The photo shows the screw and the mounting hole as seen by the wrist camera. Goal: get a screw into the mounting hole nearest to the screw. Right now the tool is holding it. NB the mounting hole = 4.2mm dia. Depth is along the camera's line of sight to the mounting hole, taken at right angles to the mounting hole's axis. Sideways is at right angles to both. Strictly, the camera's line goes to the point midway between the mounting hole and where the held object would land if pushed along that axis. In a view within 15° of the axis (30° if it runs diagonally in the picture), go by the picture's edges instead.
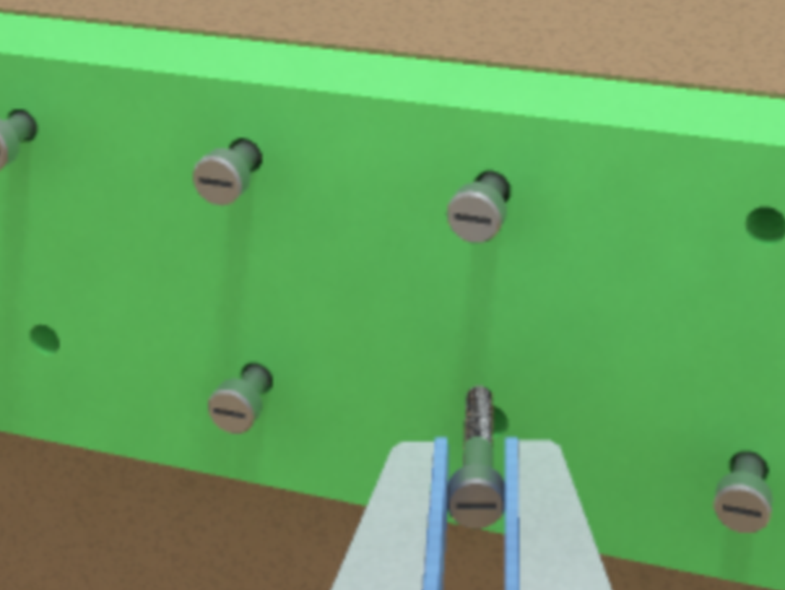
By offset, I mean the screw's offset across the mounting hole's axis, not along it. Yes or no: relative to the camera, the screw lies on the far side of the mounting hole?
No

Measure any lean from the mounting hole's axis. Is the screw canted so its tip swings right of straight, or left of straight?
Left

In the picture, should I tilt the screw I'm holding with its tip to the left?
No

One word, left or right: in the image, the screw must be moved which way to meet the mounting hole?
right

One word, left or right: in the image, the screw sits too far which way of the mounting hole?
left

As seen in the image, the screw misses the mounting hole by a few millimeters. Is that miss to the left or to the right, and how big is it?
To the left, 2.2 mm
